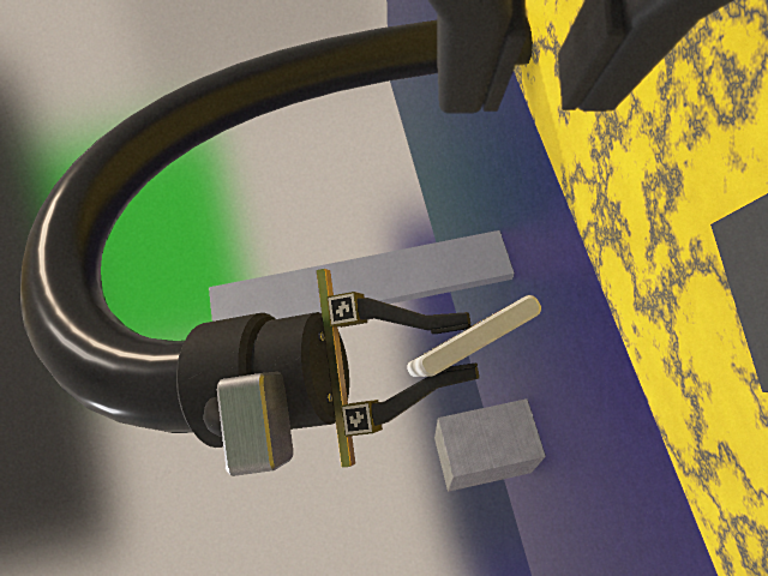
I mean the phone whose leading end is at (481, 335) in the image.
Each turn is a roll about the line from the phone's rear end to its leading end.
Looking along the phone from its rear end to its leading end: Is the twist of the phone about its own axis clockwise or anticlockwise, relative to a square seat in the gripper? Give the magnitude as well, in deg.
22° clockwise
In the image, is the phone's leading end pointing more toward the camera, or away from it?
Toward
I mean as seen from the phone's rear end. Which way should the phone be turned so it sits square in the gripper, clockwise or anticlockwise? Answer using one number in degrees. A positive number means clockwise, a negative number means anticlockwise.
-22
